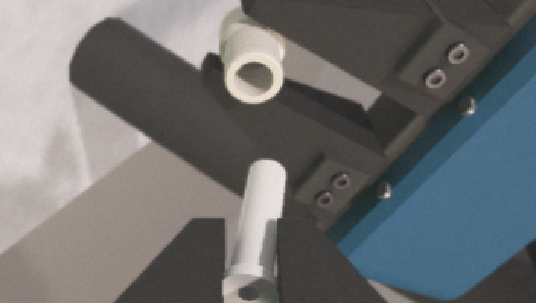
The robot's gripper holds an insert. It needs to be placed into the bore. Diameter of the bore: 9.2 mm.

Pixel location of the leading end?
[267, 174]
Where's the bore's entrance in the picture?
[253, 79]
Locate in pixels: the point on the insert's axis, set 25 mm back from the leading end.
[251, 274]
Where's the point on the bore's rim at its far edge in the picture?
[255, 96]
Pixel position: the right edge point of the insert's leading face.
[285, 174]
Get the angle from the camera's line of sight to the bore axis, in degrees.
31°
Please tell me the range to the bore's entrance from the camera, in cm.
13.8 cm
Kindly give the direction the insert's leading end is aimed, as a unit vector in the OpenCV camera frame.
[0.11, -0.64, 0.76]
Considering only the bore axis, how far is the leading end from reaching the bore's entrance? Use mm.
31.2 mm
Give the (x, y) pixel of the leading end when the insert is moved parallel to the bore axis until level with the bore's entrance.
[260, 88]
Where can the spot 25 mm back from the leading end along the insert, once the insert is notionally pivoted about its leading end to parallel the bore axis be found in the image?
[275, 274]
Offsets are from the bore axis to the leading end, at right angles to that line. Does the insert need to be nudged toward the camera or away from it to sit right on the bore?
Toward it
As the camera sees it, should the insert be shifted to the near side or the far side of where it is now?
the near side
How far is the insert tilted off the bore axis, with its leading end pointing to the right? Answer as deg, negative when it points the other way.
9
